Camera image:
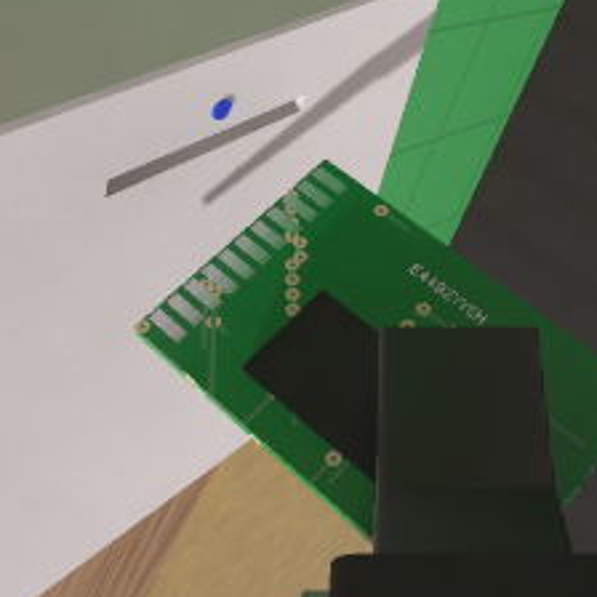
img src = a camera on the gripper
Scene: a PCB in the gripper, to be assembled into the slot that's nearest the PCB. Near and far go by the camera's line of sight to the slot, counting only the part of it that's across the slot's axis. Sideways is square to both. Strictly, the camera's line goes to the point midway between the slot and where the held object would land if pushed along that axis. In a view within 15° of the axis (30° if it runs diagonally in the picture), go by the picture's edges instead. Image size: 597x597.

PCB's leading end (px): (235, 241)
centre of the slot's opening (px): (213, 142)
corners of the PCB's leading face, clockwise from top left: (132, 326), (324, 157), (325, 167), (136, 335)
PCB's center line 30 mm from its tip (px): (499, 452)
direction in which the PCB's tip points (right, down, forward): [-0.76, -0.53, 0.38]
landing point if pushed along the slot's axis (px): (188, 204)

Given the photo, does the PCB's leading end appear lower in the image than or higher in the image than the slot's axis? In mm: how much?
lower, 5.8 mm

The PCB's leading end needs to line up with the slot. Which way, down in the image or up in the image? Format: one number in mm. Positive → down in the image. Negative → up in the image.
-5.8

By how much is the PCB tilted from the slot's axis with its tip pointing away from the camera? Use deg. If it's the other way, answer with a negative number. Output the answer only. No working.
0

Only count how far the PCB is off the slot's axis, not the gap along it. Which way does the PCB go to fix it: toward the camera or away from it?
Toward the camera, 3.5 mm.

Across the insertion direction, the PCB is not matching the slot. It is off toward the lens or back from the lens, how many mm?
Back from the lens, 3.5 mm.

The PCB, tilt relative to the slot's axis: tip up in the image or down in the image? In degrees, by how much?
0°

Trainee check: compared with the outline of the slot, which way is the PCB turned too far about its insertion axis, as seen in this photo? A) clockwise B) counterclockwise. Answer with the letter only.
B

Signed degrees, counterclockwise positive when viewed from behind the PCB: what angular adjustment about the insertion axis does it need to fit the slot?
-22
